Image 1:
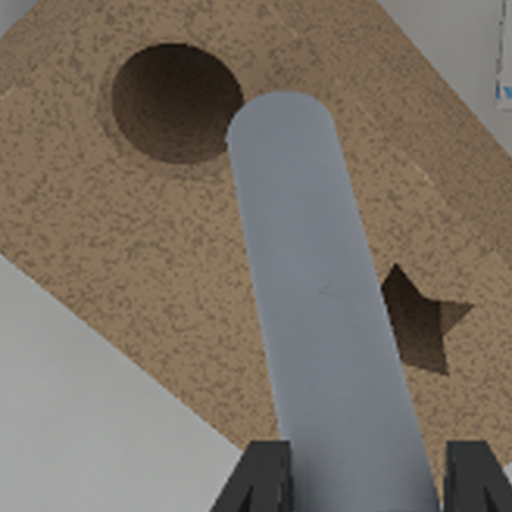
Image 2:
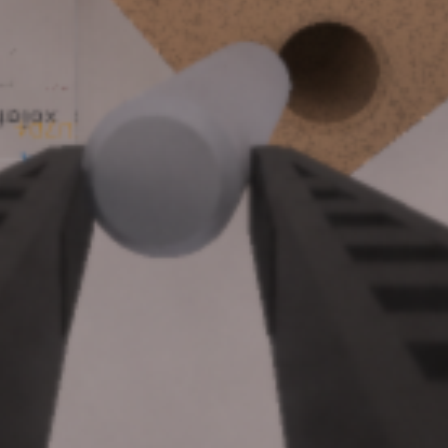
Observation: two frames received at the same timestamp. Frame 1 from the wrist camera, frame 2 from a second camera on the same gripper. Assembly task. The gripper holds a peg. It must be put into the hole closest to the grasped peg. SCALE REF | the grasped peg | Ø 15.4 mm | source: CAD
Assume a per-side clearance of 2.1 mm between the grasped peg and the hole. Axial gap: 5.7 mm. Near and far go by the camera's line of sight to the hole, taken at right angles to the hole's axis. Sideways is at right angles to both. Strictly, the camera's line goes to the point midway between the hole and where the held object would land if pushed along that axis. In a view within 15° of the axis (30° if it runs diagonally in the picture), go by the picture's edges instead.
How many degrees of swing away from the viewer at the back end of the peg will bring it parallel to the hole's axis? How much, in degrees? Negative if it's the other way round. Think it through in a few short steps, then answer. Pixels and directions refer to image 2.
Leading end at (246, 84)
50 mm back along its center line: (200, 132)
If it were straight, that would be at (277, 201)
The difference has a component of 87.9 px toward the viewer
At about 7.92 px/mm, that's 87.9 / 7.92 = 11.1 mm
Its back end leans asin(11.1 / 50) = 13° that way, so its leading end points away from the viewer
=> 13

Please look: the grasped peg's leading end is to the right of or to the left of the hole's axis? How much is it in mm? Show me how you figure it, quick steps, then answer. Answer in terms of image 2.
Leading end at (246, 84), hole at (328, 75)
Gap along the axis ≈ 5.7 mm
Pushed straight in, it lands at (244, 75)
Its miss has a component of 76.4 px to the left
Scale that way ≈ 5.45 px/mm
Offset = 76.4 / 5.45 = 14.0 mm
=> Left, 14.0 mm

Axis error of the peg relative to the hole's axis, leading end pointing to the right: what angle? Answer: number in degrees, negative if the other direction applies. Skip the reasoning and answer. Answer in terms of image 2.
6

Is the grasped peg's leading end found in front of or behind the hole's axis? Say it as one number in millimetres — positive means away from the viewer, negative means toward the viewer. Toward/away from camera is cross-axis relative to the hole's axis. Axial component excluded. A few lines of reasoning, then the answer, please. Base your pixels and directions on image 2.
Image 2: leading end at (246, 84), hole at (328, 75)
Image 1: leading end at (279, 129), hole at (176, 111)
Let g be the gap along the axis, d the offset away from image 2's camera, and s the offset to the right in image 2
s ≈ -14.0 mm
In image 2 it looks -5.9 mm out along the axis: 0.31 g + 0.94 d + 0.13 s = -5.9
In image 1 it looks -1.7 mm out along the axis: 0.46 g - 0.65 d + 0.6 s = -1.7
Solving: g = 5.8 mm, d = -6.2 mm
=> -6.2
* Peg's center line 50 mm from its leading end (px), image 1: (338, 387)
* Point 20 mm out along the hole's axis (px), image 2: (348, 109)
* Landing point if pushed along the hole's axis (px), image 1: (281, 111)

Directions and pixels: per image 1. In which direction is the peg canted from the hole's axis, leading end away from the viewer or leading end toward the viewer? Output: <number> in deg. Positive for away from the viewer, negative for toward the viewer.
-7
